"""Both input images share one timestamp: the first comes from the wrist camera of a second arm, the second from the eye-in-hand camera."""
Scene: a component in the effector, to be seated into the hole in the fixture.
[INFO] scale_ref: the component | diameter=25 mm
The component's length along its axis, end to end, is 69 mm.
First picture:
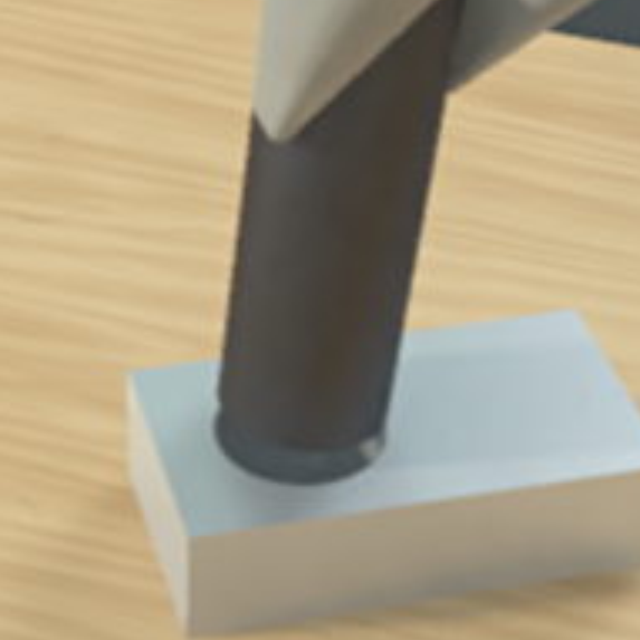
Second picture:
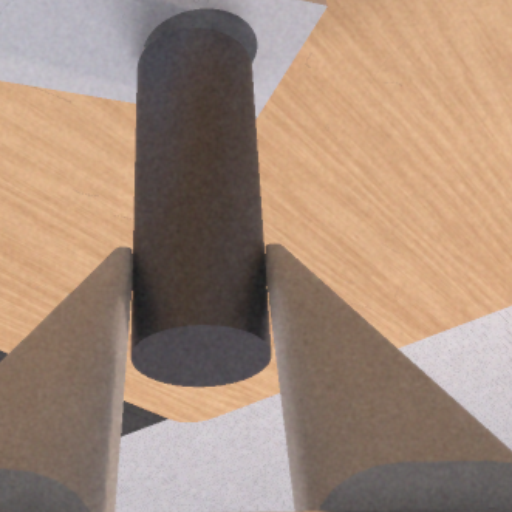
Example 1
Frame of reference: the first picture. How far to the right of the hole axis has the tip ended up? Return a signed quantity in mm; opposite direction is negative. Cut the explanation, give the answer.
0.1

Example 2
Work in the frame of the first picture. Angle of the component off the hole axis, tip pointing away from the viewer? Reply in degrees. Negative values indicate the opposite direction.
-3.3

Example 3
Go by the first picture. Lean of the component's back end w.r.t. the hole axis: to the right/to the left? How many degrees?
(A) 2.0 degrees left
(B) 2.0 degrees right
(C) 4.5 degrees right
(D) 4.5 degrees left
C

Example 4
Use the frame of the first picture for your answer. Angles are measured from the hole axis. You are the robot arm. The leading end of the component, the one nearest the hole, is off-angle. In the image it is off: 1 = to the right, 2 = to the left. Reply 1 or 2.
2

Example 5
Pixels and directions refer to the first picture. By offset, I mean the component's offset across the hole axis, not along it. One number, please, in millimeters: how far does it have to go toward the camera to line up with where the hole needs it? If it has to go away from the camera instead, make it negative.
+2.3 mm

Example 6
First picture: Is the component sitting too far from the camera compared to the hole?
Yes
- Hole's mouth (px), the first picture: (300,428)
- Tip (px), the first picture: (302,399)
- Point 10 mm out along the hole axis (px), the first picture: (303,373)
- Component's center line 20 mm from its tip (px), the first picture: (321,282)
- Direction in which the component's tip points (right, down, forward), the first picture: [-0.10, 0.77, 0.63]
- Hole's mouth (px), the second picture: (199,52)
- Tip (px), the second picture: (194,71)
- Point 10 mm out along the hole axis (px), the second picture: (205,87)
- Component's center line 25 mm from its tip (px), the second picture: (196,162)
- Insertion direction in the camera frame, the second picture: [-0.10, -0.85, 0.52]
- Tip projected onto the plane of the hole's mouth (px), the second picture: (192,59)
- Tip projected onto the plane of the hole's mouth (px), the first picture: (301,418)
